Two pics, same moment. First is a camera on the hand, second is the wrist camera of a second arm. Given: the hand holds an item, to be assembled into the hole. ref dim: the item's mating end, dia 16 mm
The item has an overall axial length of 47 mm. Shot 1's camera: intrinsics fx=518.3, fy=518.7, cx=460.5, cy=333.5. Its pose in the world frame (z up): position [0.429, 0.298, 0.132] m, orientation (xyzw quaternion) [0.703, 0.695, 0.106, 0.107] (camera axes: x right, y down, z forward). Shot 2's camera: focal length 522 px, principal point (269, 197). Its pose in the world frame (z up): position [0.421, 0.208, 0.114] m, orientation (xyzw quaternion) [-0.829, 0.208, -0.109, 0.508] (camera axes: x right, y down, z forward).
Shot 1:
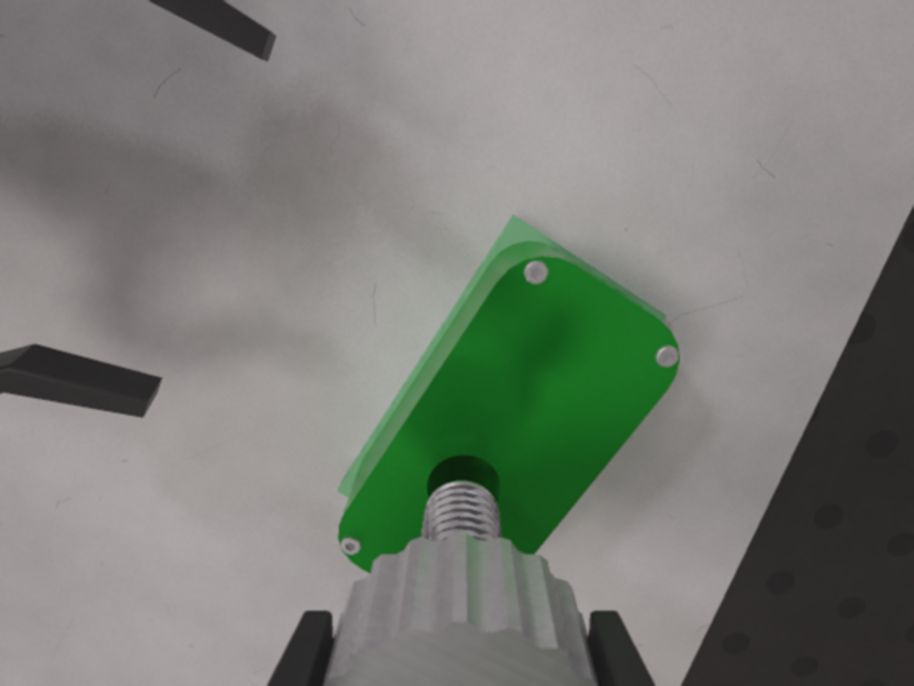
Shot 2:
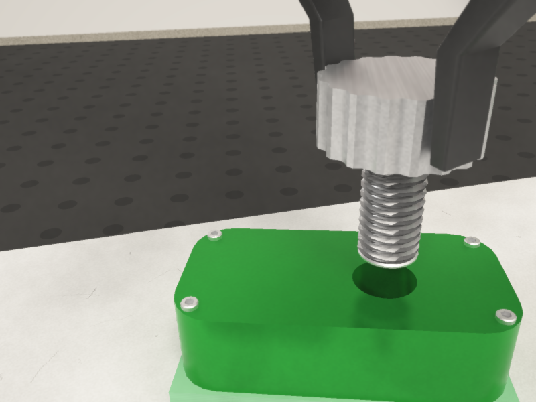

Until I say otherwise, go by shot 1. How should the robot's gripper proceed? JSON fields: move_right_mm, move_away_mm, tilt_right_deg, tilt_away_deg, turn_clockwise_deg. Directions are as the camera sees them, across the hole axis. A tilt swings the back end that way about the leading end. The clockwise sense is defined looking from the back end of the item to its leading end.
{"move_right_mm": 0.5, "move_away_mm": 0.2, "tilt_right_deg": 0, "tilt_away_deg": 0, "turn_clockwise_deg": 0}
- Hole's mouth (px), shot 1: (463, 487)
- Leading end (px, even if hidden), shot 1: (461, 510)
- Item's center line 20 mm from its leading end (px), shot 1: (461, 581)
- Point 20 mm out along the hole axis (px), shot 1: (464, 547)
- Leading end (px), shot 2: (387, 252)
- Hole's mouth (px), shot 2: (384, 278)
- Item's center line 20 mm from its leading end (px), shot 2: (393, 183)
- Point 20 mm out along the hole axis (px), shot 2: (389, 214)
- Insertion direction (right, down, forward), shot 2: [0.03, 0.89, 0.46]
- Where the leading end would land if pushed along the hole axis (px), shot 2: (384, 279)
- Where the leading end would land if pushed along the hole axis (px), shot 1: (461, 487)
